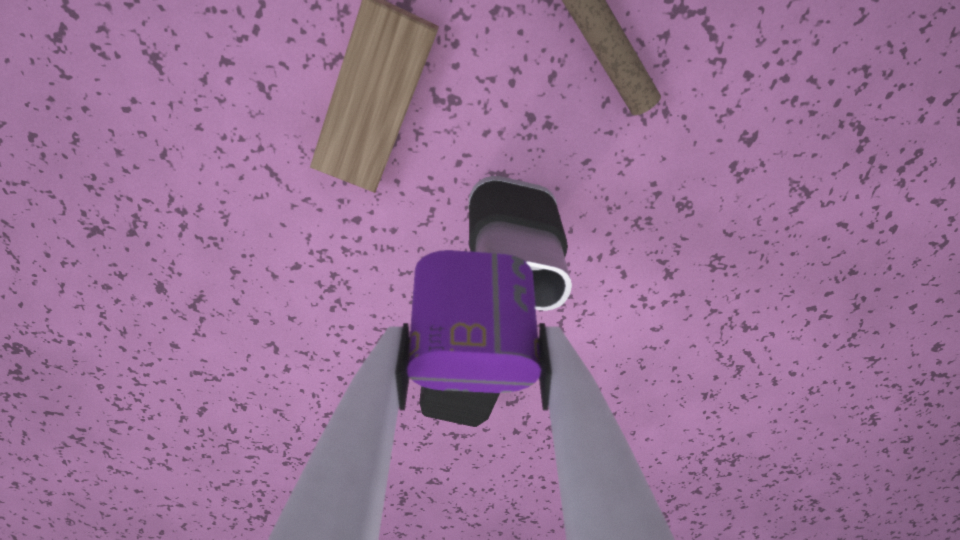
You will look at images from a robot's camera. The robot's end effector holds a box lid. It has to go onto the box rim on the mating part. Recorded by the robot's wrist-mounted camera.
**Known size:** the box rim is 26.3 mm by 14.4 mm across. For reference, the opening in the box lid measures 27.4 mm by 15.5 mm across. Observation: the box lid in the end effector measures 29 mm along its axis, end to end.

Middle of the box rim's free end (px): [524, 284]
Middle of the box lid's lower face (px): [473, 274]
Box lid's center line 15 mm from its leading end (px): [473, 322]
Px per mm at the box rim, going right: 3.7
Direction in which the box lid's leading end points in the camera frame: [-0.01, -0.79, 0.62]
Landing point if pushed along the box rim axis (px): [473, 267]

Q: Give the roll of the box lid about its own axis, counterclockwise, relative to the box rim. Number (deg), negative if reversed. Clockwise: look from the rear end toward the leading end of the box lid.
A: 7

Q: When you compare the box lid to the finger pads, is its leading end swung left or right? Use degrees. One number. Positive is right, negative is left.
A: -1

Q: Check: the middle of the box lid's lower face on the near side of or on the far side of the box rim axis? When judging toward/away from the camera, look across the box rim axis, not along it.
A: Near side

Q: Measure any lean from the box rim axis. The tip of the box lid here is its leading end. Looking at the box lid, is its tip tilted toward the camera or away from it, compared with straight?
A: toward

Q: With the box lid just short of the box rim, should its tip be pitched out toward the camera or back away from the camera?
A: Back away from the camera

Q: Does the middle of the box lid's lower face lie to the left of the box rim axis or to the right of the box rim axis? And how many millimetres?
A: 13.2 mm left

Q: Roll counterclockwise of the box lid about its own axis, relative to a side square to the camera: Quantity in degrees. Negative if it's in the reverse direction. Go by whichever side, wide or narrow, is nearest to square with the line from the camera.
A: -7

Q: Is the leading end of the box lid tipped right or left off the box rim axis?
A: Right

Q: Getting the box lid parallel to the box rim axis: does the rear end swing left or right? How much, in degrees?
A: 2° right

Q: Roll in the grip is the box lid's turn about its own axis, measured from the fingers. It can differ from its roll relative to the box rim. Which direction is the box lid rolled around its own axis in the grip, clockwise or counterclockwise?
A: Clockwise
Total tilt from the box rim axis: 20°
